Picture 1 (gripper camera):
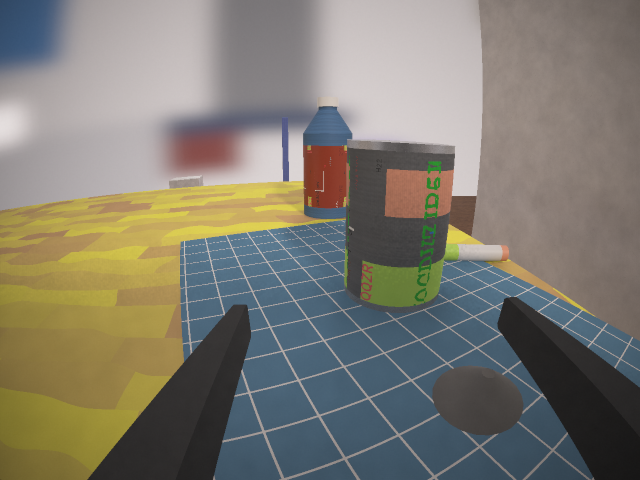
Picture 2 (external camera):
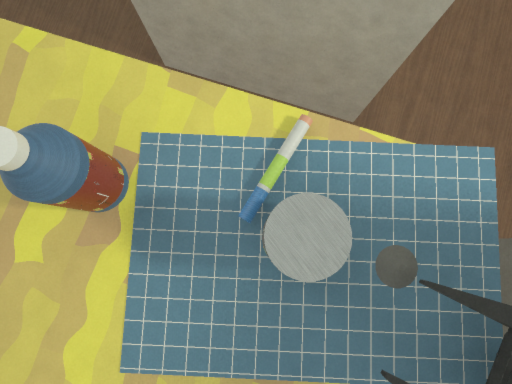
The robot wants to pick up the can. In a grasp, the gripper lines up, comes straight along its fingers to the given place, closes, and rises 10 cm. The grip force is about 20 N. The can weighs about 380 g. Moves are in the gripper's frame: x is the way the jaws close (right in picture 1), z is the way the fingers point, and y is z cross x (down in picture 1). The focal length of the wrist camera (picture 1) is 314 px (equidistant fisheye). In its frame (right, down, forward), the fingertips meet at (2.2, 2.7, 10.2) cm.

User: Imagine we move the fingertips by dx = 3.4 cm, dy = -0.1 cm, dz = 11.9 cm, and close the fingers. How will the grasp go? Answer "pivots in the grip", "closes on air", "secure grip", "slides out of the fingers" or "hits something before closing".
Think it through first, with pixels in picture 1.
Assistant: Open fingertips: (334, 219) and (459, 220)
Their height above the table: 5.6 cm
Way in: clear.
The fingers overlap it by 3.1 cm from their tips.
Width at the pads: 7.2 cm
Once gripped, the pads press on it about 10° from head-on.
Weight: about 380 g
Center of mass: (397, 219)
The pads can hold that.
Answer: secure grip

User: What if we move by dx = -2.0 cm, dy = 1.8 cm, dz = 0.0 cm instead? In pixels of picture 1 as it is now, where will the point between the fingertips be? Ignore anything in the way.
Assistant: (325, 360)

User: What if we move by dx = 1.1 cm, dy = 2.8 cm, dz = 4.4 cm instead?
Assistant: (385, 315)

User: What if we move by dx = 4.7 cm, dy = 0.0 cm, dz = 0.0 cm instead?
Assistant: (503, 311)

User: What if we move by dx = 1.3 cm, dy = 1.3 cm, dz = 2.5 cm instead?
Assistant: (400, 310)

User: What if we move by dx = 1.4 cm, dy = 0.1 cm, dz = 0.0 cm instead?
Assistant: (424, 320)

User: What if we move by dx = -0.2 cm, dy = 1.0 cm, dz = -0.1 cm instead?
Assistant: (376, 343)

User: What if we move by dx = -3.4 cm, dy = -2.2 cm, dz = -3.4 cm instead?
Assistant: (259, 324)

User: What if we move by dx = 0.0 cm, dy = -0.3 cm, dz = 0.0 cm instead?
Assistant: (385, 313)
